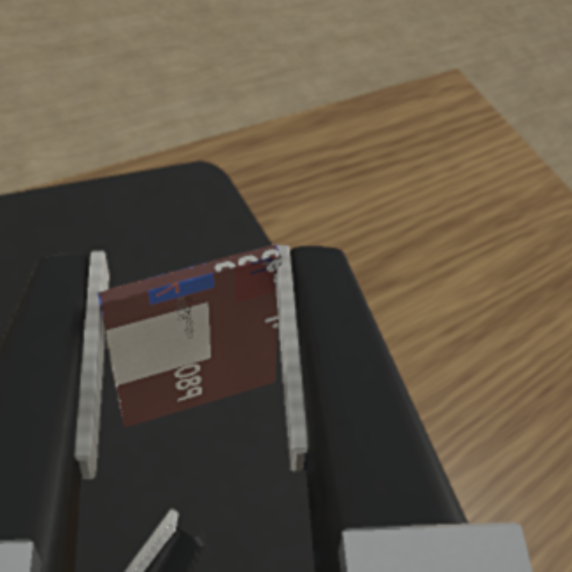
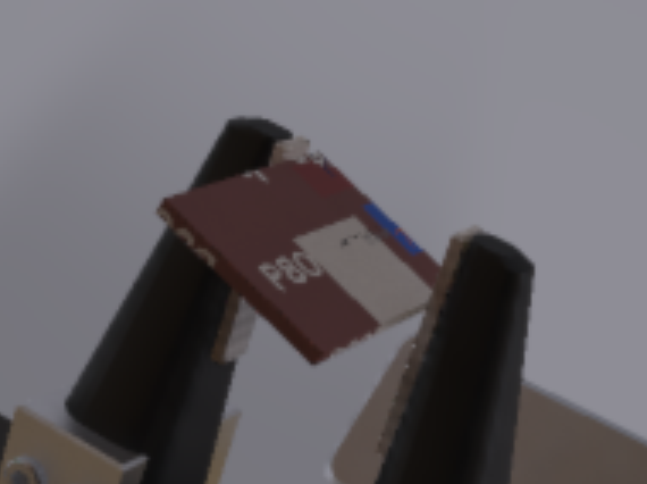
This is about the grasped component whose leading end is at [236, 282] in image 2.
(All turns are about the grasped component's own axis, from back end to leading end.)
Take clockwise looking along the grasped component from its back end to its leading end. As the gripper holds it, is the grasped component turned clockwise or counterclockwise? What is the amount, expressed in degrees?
Counterclockwise, 16.7°

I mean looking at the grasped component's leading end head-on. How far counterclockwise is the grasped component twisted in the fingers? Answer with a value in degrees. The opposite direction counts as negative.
-16.7

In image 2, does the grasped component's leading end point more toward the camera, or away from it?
Toward

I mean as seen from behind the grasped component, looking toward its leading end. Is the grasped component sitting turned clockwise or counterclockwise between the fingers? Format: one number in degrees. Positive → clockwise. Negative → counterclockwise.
-16.7

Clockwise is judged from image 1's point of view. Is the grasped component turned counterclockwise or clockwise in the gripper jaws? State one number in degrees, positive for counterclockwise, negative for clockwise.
16.7
